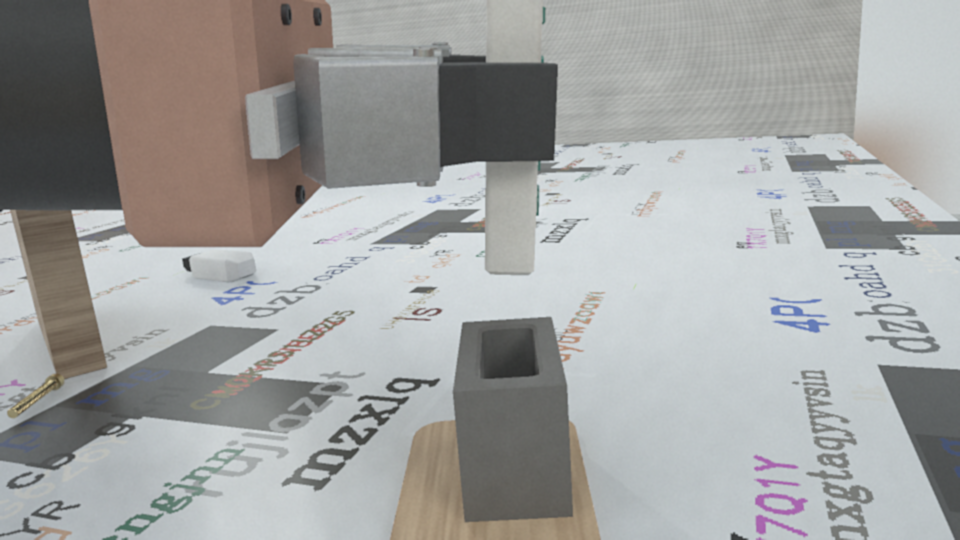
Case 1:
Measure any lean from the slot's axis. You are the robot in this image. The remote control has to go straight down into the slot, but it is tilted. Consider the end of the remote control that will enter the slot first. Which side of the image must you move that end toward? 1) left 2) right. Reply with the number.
2
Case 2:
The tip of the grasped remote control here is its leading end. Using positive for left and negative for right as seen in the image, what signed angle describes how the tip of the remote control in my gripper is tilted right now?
5°
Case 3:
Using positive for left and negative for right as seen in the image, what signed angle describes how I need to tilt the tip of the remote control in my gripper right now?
-5°
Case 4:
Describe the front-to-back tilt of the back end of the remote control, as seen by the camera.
Leaning toward the camera
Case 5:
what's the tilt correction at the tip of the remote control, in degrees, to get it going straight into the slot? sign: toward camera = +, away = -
+3°
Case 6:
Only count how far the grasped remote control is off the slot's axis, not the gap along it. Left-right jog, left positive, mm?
2.6 mm
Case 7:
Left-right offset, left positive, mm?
-2.6 mm
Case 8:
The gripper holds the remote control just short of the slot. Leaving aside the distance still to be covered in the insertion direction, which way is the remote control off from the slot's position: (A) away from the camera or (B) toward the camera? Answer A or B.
A
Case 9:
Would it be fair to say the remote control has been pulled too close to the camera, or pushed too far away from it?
pushed
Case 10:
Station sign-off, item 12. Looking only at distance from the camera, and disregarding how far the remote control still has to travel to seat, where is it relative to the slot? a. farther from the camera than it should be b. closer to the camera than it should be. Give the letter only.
a
